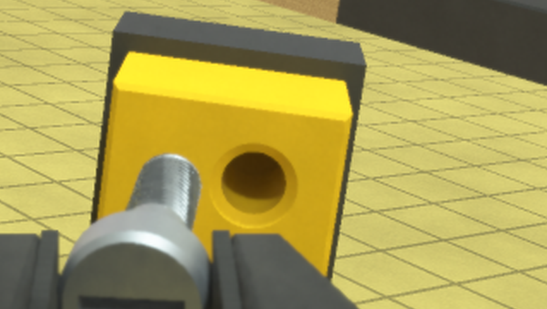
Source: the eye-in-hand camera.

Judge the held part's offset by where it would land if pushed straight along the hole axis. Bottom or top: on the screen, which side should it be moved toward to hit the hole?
bottom
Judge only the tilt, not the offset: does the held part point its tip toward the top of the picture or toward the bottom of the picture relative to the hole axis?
up
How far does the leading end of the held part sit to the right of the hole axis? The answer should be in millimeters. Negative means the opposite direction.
-9.8
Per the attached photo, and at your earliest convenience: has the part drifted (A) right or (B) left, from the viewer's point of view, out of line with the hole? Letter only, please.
B
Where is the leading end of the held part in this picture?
(169,183)
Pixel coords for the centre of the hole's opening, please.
(253,186)
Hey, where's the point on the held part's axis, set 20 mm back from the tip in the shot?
(151,243)
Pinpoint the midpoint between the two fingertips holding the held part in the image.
(135,275)
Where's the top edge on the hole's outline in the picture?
(253,154)
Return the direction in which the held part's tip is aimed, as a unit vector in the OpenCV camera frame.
[0.12, -0.29, 0.95]
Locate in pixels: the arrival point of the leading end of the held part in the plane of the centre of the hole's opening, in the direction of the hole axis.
(182,135)
